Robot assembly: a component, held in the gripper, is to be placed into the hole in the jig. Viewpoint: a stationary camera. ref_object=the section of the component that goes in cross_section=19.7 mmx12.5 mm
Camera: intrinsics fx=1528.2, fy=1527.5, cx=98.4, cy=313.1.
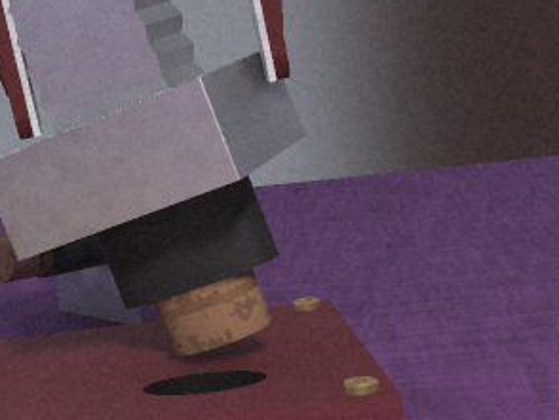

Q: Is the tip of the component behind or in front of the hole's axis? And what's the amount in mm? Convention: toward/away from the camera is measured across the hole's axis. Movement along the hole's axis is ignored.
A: 15.9 mm behind
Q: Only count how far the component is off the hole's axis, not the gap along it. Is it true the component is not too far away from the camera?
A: No
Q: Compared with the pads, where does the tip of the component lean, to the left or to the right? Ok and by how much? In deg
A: 9° right
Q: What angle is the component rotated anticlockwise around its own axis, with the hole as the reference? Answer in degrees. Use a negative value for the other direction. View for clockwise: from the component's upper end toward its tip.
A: -22
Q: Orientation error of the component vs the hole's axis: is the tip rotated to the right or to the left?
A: Right
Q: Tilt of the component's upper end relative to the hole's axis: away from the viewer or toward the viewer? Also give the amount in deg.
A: 2° away
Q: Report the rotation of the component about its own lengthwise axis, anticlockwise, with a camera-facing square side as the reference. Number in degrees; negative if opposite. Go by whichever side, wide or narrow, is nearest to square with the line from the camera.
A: -22
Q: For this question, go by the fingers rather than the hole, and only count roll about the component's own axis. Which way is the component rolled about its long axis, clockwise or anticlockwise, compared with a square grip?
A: Clockwise
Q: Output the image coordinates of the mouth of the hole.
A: (204, 382)
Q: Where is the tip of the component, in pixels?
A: (223, 338)
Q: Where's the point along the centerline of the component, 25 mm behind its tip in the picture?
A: (172, 211)
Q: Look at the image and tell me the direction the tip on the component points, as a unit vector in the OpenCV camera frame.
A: [0.38, 0.92, 0.13]
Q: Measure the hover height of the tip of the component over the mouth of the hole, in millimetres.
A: 3.8
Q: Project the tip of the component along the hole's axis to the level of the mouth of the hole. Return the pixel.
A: (226, 359)
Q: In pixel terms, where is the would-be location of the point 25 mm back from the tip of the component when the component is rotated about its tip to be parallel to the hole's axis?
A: (208, 202)
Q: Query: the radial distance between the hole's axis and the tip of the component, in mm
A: 16.5
